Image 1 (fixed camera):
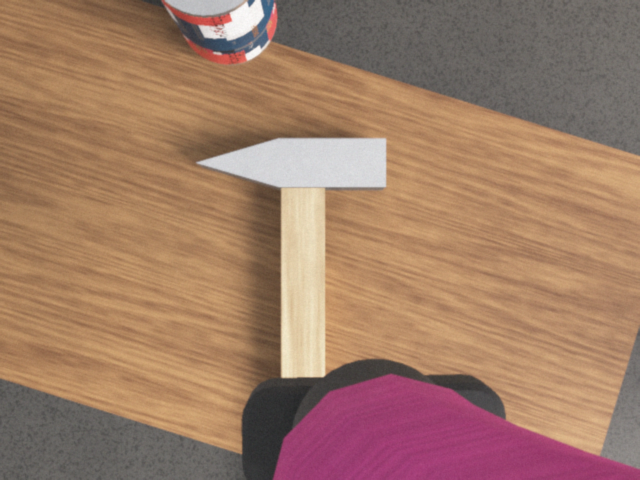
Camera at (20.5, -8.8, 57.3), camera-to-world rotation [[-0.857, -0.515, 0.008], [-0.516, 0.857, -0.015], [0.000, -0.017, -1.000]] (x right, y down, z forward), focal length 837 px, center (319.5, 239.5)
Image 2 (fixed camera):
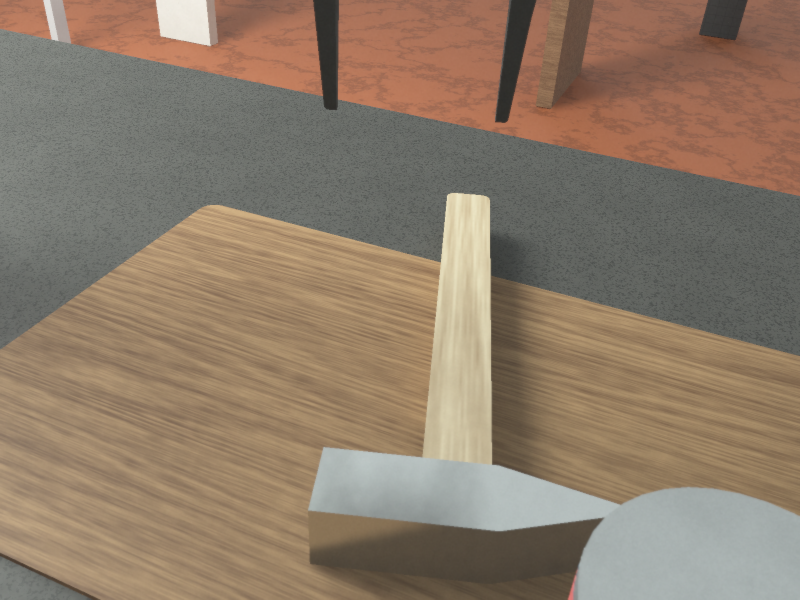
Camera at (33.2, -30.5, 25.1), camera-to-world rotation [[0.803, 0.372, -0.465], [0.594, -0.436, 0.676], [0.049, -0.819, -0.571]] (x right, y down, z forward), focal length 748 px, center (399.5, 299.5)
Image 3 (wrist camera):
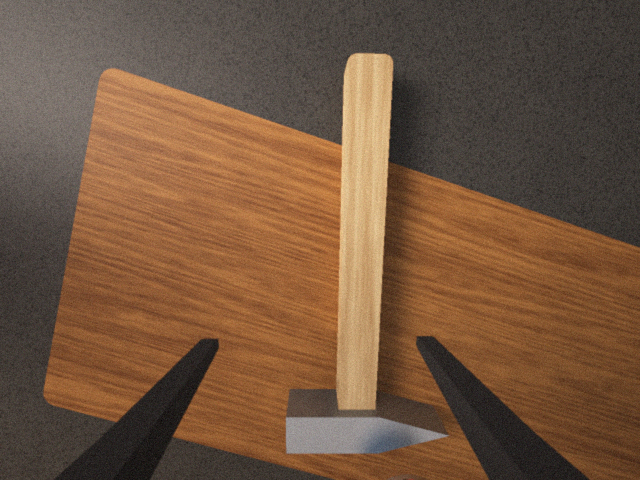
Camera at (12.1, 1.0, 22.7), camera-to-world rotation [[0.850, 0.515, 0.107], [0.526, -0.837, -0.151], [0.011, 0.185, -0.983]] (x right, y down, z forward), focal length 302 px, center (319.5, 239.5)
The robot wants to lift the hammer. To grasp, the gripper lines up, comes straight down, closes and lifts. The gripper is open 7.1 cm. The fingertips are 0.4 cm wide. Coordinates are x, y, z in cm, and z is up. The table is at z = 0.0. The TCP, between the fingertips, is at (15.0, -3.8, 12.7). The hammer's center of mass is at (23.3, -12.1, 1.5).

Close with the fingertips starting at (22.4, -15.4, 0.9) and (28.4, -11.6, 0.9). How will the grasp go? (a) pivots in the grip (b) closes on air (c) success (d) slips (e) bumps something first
e
